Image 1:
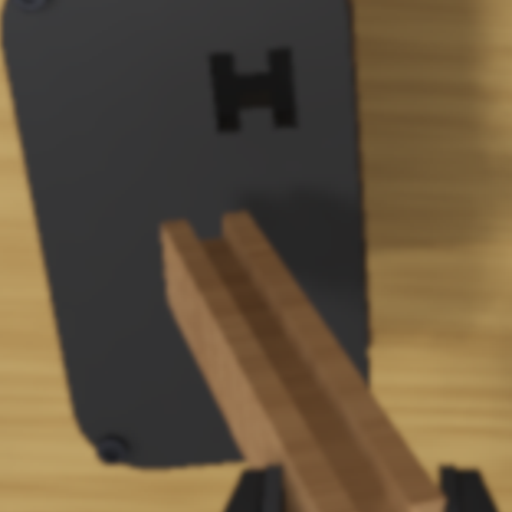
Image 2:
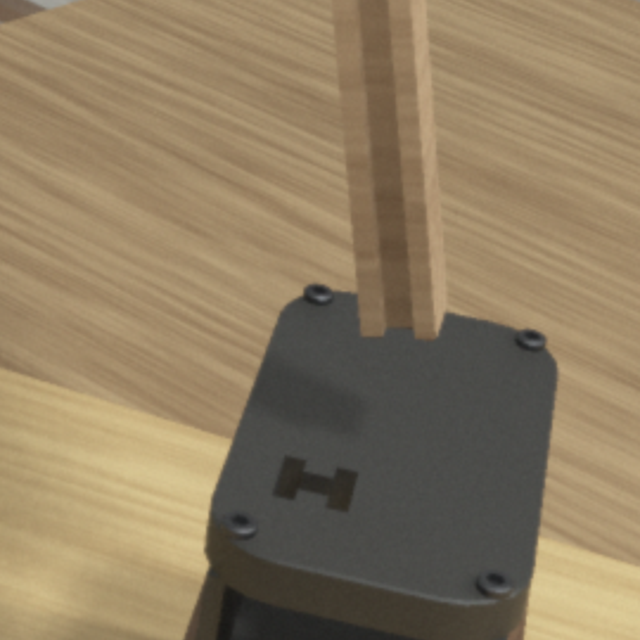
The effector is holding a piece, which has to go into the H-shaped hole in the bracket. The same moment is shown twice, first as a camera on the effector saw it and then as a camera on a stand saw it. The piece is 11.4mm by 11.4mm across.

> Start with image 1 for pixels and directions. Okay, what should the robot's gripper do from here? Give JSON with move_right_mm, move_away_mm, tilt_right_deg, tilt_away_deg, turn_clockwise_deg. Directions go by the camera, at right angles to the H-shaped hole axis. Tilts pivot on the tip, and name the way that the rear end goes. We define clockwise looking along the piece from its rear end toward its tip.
{"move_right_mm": 6.9, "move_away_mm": -15.2, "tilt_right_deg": -14, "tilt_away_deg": 2, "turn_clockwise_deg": -3}
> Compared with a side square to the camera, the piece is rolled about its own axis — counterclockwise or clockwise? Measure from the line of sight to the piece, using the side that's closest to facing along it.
clockwise
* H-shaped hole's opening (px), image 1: (254, 91)
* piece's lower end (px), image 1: (206, 255)
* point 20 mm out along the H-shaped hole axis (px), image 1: (257, 140)
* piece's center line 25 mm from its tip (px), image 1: (253, 336)
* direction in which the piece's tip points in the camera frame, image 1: [-0.32, -0.49, 0.81]
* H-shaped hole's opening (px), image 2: (315, 483)
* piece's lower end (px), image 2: (405, 322)
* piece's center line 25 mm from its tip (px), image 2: (393, 173)
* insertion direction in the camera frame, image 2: [-0.13, 0.90, 0.41]
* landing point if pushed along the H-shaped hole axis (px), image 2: (381, 446)
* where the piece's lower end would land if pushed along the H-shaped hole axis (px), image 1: (207, 191)
